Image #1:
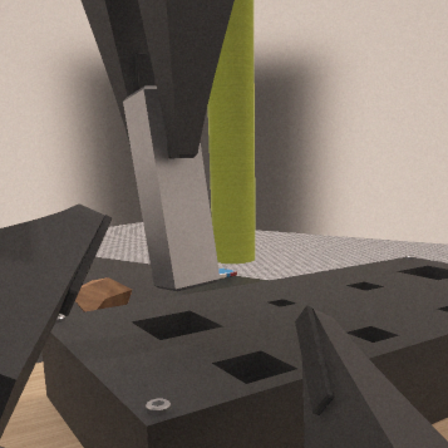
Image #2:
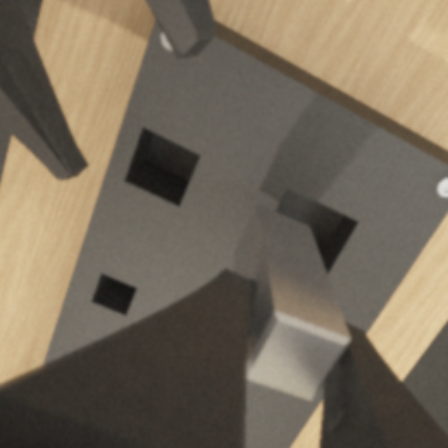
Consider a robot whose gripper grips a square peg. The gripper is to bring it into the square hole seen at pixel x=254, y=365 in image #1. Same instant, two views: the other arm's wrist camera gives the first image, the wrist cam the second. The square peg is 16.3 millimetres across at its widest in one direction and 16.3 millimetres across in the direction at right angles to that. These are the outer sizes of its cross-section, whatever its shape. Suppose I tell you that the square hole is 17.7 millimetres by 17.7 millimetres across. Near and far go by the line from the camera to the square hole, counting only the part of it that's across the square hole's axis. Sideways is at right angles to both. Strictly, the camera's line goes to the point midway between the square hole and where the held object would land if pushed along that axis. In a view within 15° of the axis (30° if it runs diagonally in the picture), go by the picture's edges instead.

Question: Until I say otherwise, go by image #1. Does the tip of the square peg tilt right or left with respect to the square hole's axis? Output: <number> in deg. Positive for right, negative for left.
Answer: 7

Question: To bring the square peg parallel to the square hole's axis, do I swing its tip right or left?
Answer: Left
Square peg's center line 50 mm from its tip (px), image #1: [162, 129]
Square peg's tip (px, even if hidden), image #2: [270, 238]
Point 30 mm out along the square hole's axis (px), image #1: [253, 261]
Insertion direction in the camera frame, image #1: [0.02, 0.97, 0.24]
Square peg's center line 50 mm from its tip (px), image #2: [289, 330]

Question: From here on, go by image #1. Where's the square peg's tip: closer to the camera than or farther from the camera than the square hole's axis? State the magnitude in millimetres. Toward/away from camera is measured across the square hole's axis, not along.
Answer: Farther, 30.1 mm

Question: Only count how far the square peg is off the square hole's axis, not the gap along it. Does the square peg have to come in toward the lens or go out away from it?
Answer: in

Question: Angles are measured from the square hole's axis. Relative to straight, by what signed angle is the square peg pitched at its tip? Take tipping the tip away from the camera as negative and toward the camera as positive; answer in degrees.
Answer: +4°
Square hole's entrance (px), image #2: [161, 168]
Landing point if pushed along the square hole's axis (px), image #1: [188, 333]
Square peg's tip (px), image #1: [186, 285]
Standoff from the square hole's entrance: 16.7 mm
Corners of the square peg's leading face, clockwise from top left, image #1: [158, 288], [195, 279], [215, 282], [177, 291]
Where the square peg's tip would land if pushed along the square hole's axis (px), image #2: [274, 217]

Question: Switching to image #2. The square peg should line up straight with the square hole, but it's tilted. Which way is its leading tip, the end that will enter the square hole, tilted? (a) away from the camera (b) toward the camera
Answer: a
